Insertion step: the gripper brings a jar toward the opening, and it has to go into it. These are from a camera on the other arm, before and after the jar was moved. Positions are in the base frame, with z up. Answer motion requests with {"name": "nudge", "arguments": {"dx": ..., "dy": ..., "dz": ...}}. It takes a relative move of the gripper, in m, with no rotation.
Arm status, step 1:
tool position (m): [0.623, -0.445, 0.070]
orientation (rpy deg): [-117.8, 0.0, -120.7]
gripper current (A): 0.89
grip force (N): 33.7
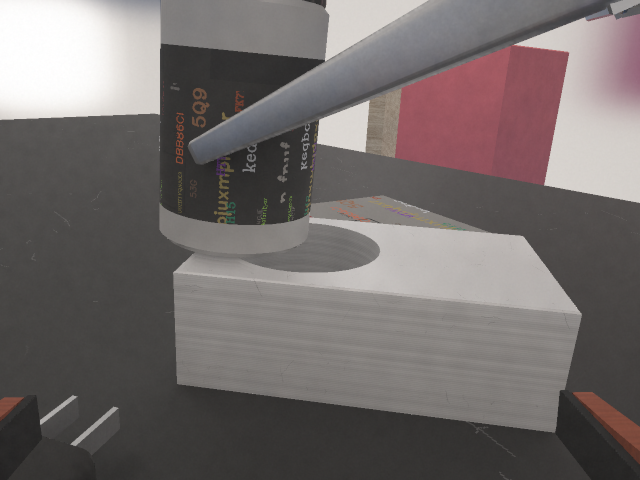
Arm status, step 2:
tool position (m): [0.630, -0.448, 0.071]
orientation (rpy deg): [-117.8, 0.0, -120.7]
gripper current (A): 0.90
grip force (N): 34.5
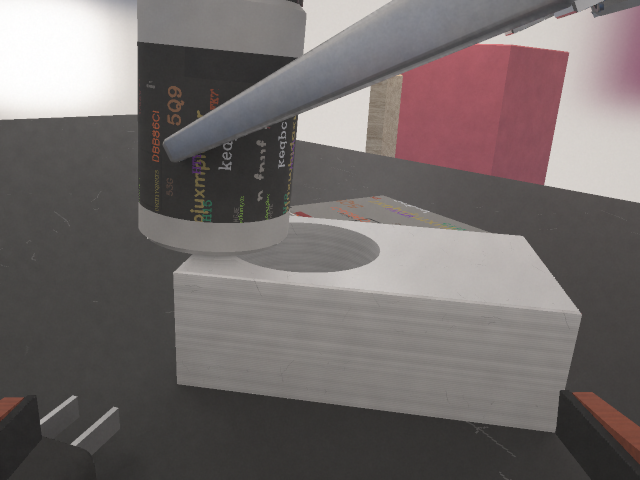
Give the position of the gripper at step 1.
[0.623, -0.445, 0.070]
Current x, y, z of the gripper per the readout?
[0.630, -0.448, 0.071]
